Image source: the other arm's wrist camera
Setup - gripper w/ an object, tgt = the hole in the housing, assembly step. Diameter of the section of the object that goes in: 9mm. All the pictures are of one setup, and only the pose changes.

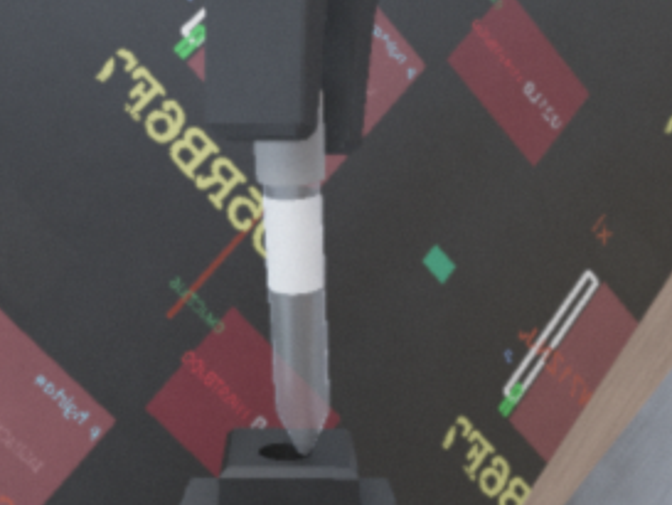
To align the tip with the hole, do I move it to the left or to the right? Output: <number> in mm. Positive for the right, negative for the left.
-3.4

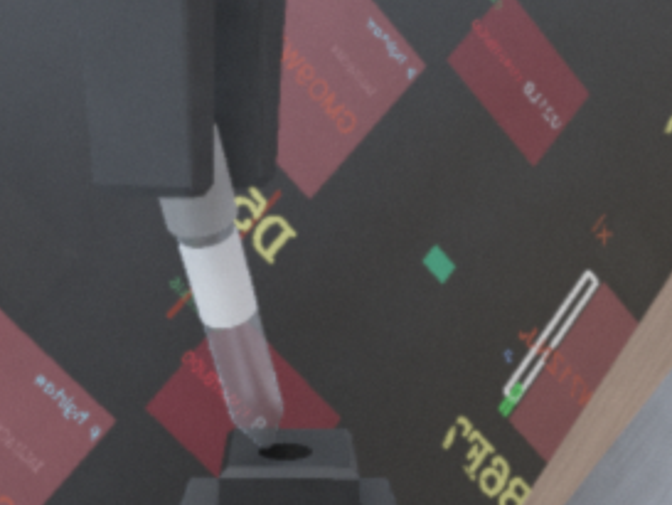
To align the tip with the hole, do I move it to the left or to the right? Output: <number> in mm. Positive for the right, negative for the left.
3.3

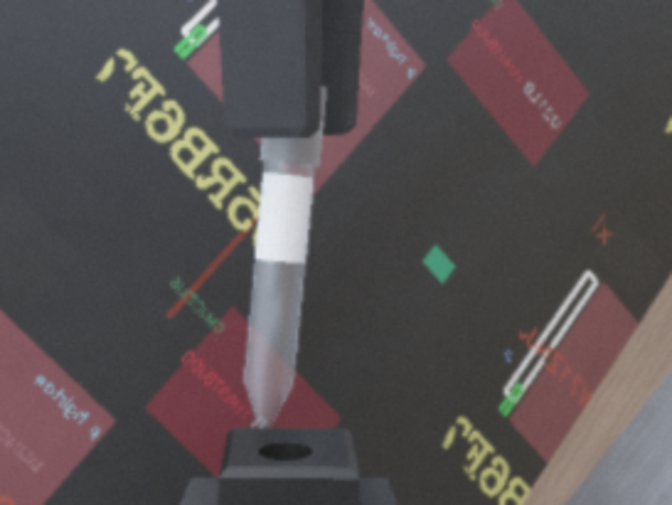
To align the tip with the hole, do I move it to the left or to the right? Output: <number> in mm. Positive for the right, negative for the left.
3.8

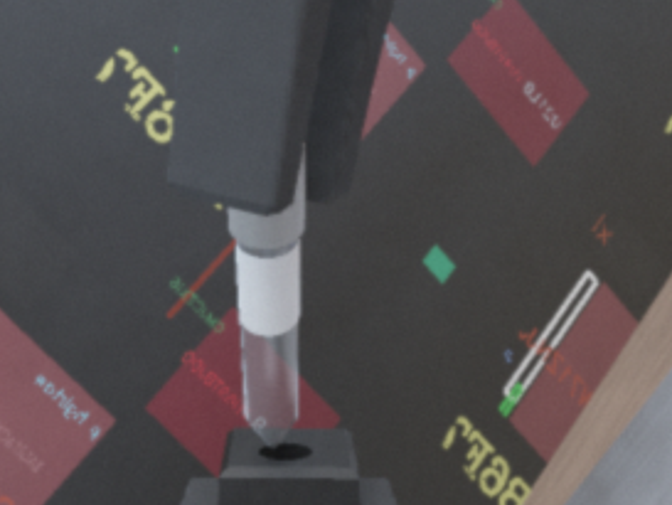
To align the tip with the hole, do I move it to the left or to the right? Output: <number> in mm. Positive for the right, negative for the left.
2.2

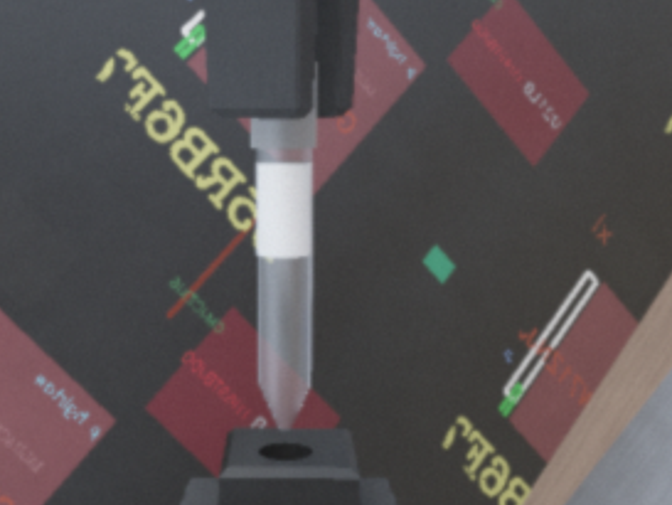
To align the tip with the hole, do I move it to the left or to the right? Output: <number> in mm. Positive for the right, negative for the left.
0.1

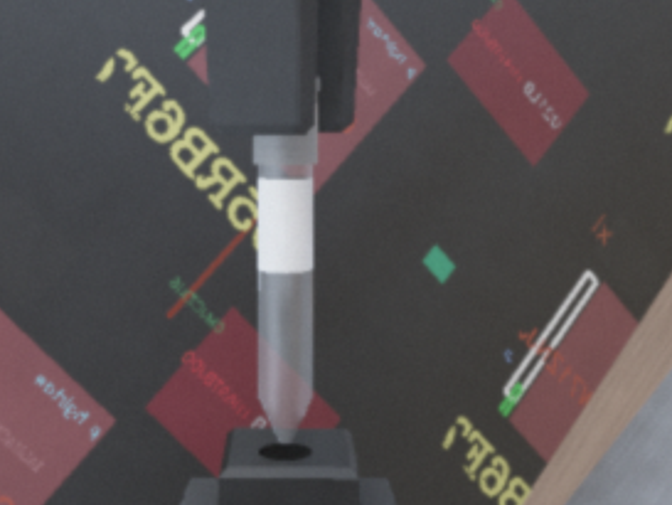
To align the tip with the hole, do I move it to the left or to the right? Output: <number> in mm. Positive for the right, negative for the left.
0.0
